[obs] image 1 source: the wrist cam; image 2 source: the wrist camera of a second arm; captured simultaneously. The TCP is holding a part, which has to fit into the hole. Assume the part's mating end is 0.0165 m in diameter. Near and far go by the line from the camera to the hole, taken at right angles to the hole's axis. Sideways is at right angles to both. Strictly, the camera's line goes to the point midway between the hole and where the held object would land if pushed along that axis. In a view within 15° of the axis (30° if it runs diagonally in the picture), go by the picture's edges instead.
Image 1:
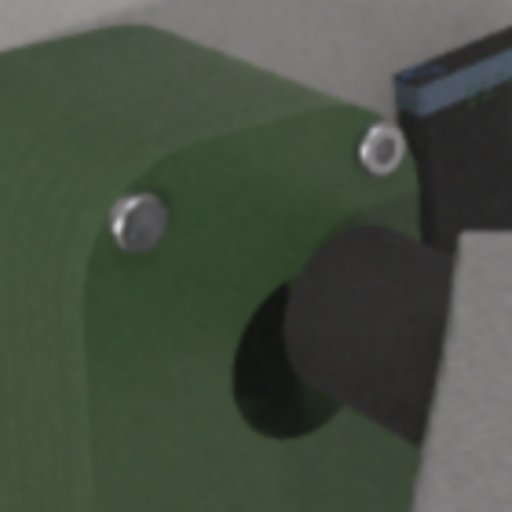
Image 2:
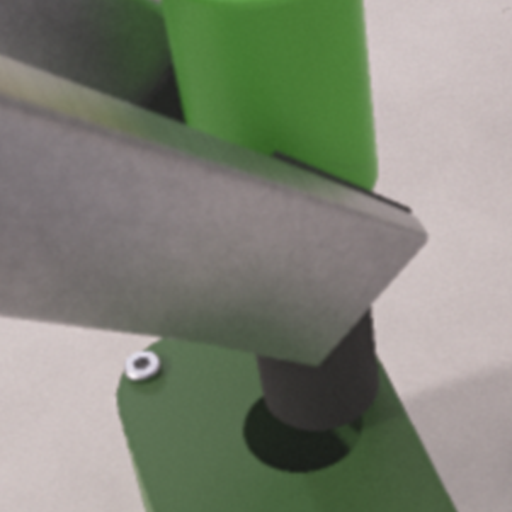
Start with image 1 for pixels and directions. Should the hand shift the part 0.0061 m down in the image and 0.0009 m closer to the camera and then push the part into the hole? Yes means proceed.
Yes. It's already straight, so go ahead.
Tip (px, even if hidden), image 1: [342, 301]
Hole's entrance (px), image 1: [304, 354]
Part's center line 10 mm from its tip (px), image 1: [407, 336]
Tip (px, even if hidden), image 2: [322, 394]
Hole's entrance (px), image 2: [302, 426]
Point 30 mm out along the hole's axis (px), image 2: [282, 271]
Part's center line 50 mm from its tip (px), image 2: [280, 117]
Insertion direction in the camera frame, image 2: [0.05, 0.61, 0.79]
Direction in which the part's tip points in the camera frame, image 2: [0.07, 0.60, 0.80]
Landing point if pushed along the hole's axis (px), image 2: [322, 395]
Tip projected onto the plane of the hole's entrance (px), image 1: [340, 300]
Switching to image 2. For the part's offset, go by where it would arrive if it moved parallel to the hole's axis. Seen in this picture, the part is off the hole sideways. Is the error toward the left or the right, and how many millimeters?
Toward the right, 3.3 mm
